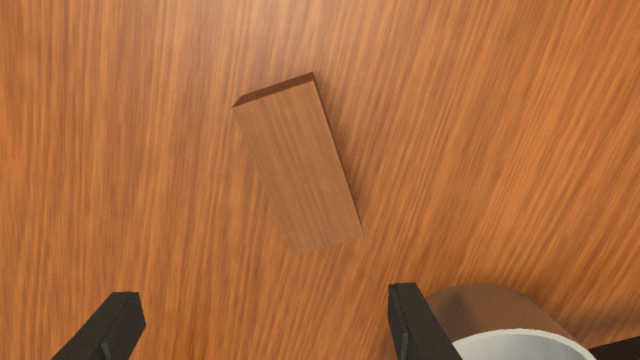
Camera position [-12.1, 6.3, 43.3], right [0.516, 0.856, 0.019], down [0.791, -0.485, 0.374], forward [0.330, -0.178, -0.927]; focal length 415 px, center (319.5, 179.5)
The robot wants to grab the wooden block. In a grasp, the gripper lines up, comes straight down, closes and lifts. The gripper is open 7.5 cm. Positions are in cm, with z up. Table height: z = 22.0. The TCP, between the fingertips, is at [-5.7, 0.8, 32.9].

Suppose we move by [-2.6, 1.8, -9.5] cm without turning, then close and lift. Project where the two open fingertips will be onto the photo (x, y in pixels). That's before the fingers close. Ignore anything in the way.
[210, 127] and [363, 123]

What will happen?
It's held firmly, and lifts cleanly.
